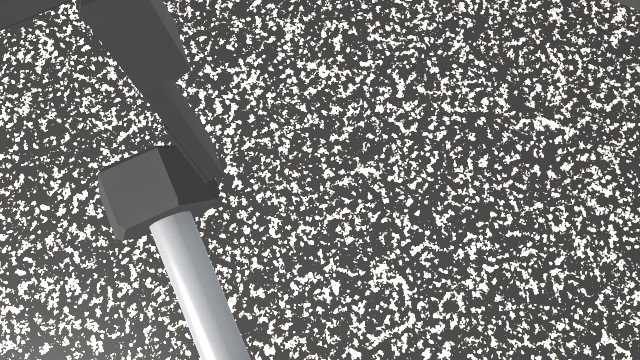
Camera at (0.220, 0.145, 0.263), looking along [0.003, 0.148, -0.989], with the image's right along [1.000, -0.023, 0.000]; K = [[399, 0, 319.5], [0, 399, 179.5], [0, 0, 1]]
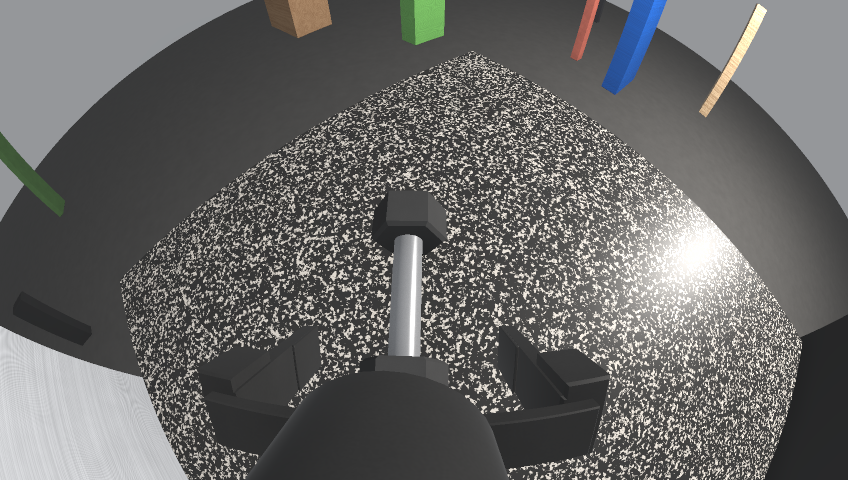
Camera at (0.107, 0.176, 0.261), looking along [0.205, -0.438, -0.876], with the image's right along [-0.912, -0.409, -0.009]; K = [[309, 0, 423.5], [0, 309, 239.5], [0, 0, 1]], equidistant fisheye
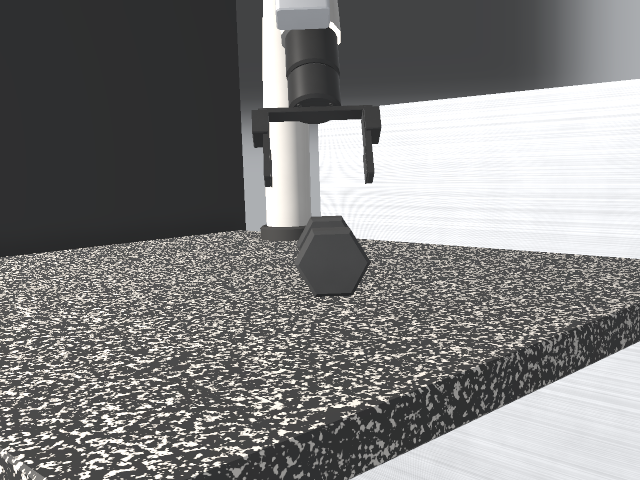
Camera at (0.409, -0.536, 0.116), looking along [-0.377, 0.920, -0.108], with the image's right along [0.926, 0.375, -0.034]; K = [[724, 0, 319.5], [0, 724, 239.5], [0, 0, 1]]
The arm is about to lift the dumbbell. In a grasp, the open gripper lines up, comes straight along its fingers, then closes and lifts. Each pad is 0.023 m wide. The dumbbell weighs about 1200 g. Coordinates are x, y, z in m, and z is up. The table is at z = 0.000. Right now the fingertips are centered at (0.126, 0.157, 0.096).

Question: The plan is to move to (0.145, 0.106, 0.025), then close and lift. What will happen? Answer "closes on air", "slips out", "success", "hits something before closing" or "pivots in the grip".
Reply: success
